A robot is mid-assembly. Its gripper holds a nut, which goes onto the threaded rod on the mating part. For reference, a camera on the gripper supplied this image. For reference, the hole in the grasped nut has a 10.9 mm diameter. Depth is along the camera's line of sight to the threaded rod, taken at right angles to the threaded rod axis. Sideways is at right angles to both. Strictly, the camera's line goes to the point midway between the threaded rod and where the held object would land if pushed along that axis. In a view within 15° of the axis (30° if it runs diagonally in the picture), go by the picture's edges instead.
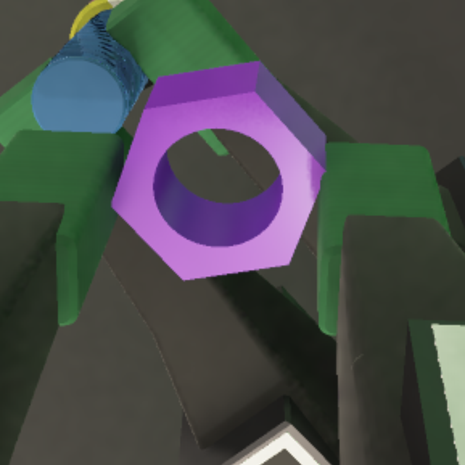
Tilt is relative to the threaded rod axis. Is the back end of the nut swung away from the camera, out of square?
Yes
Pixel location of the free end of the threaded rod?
[78, 103]
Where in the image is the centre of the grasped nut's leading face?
[226, 149]
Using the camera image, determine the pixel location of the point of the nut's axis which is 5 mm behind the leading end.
[221, 171]
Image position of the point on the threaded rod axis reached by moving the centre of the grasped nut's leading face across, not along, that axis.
[54, 136]
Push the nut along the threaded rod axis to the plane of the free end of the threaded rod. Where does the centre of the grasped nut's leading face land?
[234, 115]
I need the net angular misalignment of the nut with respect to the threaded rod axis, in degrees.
3°
